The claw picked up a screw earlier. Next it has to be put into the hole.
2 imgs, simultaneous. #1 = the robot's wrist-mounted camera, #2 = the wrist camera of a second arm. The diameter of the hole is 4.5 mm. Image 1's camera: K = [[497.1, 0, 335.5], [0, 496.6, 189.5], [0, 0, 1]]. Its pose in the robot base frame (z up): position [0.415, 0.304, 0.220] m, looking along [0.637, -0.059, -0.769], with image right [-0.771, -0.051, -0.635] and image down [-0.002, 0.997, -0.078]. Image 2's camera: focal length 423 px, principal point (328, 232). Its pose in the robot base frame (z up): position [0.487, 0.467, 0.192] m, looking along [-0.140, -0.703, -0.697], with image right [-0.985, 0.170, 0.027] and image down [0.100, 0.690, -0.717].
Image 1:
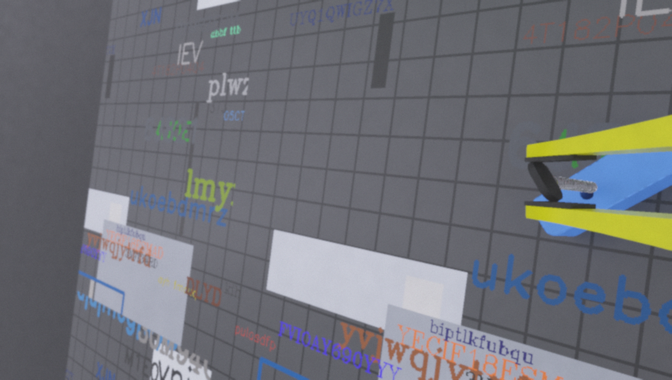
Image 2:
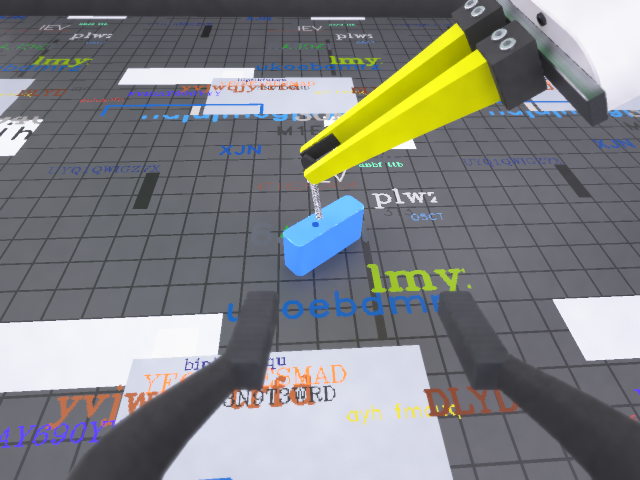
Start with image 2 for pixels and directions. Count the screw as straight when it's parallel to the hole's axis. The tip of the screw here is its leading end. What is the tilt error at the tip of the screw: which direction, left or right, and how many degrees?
Right, 7°

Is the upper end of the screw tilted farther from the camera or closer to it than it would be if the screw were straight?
closer

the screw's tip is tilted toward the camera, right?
no

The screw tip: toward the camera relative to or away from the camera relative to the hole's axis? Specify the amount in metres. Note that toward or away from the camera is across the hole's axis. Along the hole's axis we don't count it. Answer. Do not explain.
Away, 0.002 m

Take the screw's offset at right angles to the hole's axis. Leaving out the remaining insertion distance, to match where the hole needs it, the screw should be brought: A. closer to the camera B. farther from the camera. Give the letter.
A
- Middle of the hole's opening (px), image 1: (586, 193)
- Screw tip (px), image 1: (591, 187)
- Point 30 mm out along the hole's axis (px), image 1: (563, 186)
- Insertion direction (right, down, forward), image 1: [0.63, 0.08, 0.77]
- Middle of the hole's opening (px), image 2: (315, 224)
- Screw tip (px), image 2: (319, 217)
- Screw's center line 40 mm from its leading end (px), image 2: (310, 161)
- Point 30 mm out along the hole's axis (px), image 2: (316, 182)
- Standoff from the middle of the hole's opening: 0.003 m
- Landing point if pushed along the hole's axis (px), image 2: (319, 221)
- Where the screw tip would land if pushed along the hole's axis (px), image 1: (594, 188)
